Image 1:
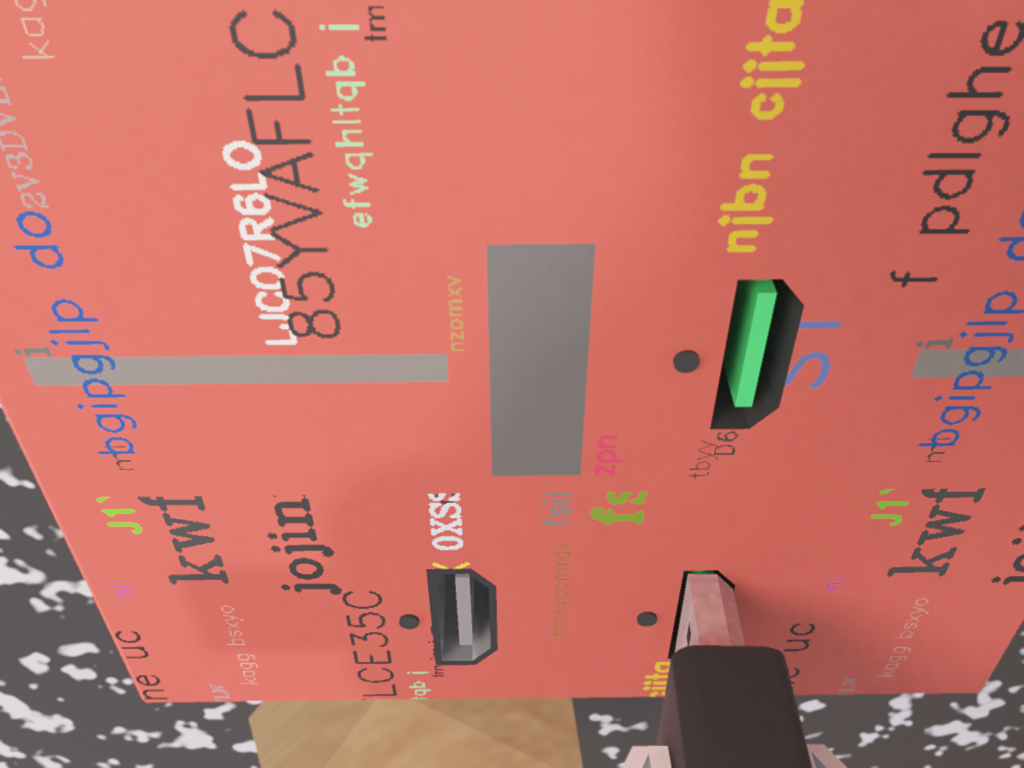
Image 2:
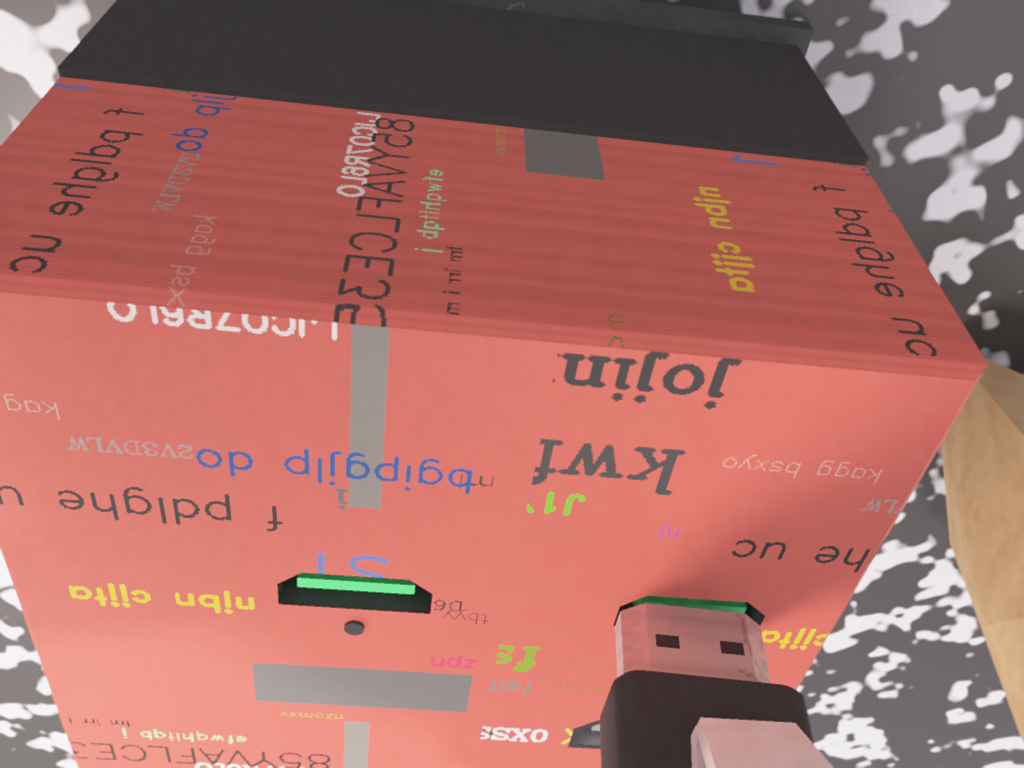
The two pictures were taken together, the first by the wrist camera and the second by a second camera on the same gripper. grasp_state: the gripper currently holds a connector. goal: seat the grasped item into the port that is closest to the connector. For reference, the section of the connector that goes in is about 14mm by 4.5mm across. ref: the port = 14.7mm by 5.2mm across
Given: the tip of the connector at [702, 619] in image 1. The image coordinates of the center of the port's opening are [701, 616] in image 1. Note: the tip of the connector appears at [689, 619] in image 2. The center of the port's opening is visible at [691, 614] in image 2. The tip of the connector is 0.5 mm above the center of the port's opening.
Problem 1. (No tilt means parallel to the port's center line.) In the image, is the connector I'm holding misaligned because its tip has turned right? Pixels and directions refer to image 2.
Yes

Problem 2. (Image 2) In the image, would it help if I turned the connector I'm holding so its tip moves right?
No
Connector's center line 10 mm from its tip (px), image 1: [718, 709]
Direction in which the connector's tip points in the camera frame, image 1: [0.02, -0.62, 0.79]
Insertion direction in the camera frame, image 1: [-0.01, -0.65, 0.76]
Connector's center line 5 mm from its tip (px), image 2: [694, 664]
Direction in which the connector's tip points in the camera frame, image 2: [0.04, -0.67, 0.74]
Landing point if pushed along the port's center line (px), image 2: [688, 614]
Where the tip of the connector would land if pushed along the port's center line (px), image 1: [701, 615]

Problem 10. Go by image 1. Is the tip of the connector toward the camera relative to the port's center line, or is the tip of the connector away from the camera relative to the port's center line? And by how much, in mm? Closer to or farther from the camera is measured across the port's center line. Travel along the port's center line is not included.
0 mm

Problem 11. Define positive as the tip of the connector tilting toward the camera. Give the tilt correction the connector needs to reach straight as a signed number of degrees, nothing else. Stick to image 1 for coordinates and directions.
3

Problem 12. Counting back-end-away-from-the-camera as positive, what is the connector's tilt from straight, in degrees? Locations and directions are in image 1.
-3 degrees
